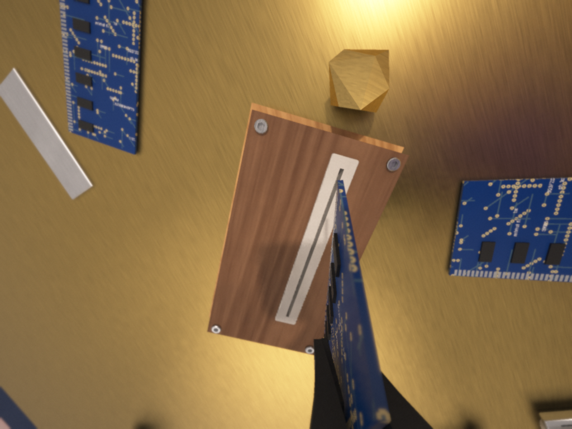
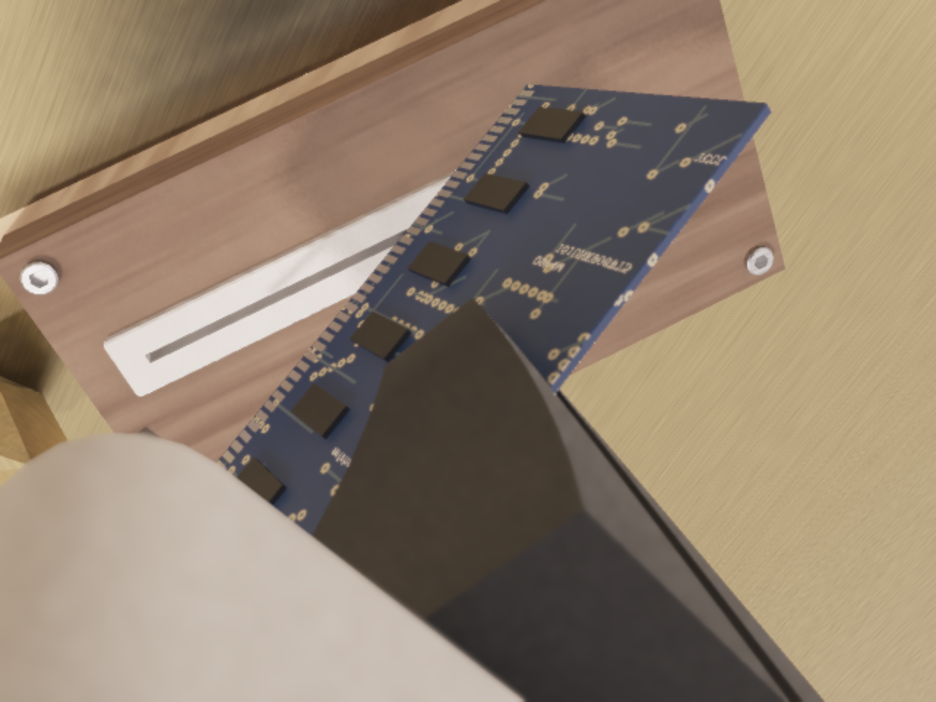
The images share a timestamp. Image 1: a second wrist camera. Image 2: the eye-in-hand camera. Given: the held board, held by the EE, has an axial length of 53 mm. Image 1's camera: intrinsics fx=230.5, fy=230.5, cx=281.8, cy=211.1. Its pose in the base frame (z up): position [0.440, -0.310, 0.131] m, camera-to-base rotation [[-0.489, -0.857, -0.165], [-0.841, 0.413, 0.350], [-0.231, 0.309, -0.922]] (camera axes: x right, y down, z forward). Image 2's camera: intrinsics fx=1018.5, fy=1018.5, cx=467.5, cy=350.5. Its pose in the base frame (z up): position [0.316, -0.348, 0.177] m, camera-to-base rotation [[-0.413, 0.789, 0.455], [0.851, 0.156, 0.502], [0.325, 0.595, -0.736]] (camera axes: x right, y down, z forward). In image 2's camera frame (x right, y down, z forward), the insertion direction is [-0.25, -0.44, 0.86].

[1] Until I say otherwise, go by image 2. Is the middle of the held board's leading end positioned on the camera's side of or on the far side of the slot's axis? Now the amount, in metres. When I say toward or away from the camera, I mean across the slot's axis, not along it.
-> 0.0041 m to the camera's side
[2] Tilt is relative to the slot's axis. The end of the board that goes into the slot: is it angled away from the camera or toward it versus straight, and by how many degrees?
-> Away from the camera, 2°
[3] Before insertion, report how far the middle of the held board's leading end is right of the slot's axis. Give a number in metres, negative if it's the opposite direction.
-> -0.0071
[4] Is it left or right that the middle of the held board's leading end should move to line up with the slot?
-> right
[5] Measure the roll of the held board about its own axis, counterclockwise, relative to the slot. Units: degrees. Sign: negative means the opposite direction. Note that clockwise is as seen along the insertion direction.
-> 18
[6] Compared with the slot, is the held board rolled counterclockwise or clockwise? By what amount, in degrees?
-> 18° counterclockwise
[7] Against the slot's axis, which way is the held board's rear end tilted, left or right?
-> right
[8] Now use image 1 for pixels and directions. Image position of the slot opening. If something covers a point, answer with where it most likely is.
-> (310, 253)
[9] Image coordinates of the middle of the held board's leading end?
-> (330, 273)
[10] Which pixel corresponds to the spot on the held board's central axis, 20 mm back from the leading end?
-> (334, 321)
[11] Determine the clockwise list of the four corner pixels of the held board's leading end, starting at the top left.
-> (336, 186), (342, 186), (327, 321), (324, 321)
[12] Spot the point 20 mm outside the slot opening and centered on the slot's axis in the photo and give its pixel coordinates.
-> (314, 276)
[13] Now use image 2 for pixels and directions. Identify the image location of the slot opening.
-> (377, 248)
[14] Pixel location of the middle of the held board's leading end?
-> (354, 299)
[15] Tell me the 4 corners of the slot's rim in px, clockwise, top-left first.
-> (154, 350), (591, 140), (594, 149), (160, 358)
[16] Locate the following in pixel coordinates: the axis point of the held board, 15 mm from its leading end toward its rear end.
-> (398, 321)
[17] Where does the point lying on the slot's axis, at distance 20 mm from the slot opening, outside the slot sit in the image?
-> (398, 290)
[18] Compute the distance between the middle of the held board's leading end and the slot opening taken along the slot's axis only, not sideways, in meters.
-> 0.0248
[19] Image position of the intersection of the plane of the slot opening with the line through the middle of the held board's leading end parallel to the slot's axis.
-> (333, 245)
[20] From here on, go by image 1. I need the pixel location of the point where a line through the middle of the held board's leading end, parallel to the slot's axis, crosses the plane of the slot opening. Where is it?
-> (322, 244)
